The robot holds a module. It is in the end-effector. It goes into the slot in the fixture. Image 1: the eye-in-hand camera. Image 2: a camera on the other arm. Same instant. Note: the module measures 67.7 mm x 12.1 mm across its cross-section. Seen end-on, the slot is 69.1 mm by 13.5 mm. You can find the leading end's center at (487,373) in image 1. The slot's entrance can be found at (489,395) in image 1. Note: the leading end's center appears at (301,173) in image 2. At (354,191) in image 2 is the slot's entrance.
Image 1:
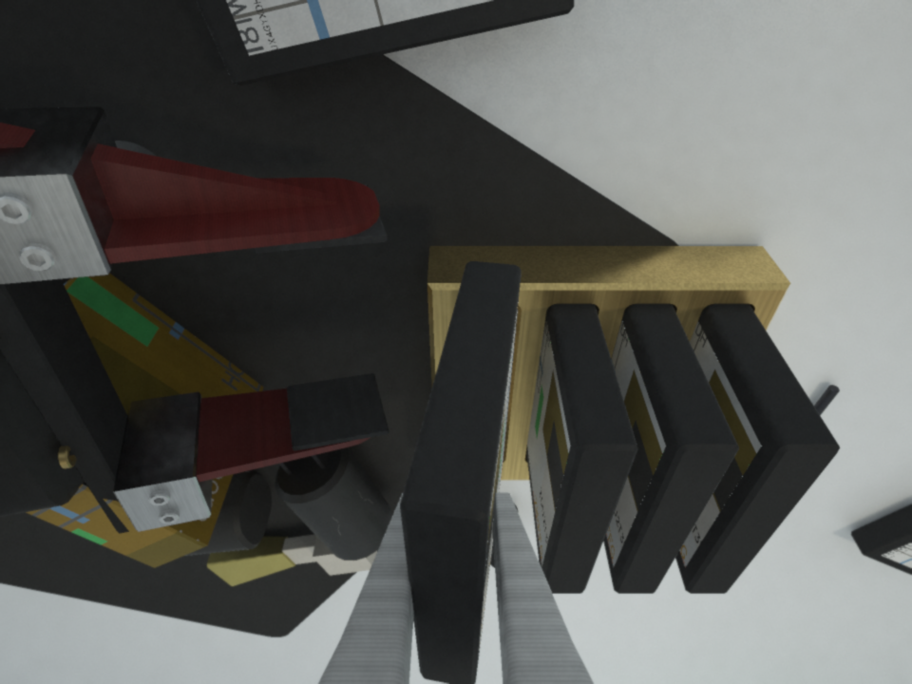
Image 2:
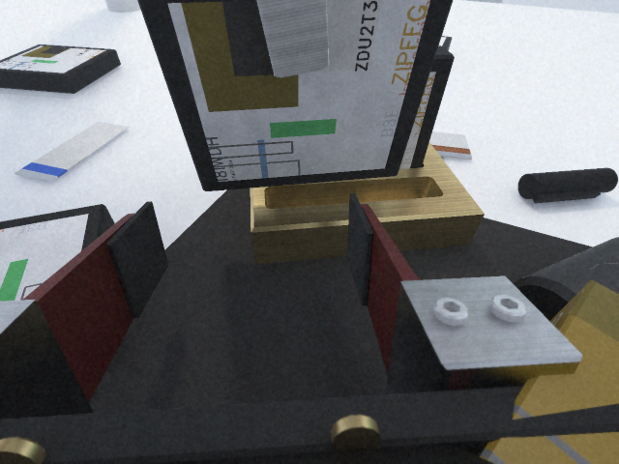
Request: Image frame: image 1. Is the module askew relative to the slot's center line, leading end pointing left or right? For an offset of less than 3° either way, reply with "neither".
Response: right

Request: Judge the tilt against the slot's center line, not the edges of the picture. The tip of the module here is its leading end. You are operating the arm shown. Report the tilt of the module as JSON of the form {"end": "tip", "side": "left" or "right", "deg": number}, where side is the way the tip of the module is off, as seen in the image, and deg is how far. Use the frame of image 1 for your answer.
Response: {"end": "tip", "side": "right", "deg": 9}

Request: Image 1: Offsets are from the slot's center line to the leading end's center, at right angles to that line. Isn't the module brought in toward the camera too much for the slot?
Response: Yes

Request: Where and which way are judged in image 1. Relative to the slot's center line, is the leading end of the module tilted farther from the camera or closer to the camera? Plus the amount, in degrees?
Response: 2° farther

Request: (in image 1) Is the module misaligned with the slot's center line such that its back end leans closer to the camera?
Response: yes

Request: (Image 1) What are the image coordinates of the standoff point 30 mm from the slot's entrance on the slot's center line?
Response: (495,483)

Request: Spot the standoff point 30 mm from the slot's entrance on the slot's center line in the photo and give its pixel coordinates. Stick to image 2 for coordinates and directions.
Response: (364,118)

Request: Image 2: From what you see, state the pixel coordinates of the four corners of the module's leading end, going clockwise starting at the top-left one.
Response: (207,170), (387,156), (395,176), (205,191)

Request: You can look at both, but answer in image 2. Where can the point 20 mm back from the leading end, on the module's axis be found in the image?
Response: (301,125)

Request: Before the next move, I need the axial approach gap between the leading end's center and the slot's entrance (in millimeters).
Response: 11

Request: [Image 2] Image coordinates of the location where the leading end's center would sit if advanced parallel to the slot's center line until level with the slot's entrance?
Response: (301,198)

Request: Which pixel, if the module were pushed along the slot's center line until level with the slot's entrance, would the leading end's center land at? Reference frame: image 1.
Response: (485,343)

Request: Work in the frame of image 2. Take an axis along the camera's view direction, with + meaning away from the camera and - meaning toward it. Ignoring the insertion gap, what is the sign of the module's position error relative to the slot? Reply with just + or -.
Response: -

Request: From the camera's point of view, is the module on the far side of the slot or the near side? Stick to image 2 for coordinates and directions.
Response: The near side

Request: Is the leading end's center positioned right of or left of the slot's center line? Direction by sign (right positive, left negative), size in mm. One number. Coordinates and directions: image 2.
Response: -20

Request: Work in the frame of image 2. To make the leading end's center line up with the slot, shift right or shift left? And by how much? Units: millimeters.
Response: 20 mm right
